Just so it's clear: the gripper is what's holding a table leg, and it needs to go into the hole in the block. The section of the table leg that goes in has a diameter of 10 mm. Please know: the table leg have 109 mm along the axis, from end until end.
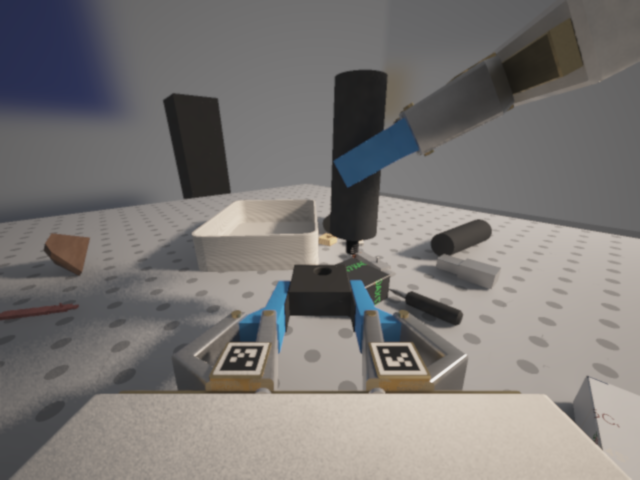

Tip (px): (351, 252)
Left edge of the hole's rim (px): (314, 270)
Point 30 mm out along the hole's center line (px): (322, 227)
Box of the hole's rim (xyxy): [314, 267, 331, 275]
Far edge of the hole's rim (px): (323, 267)
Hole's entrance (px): (322, 271)
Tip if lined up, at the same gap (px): (322, 266)
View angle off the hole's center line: 61.8°
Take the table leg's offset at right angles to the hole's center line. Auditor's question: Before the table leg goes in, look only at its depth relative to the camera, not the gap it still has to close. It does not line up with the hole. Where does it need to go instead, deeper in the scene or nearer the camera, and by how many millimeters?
Nearer the camera, 23.6 mm
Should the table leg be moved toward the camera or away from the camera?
toward the camera
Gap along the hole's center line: 3.6 mm
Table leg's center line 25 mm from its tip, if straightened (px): (353, 219)
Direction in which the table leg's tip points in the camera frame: [0.00, 0.93, 0.36]
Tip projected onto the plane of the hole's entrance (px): (351, 256)
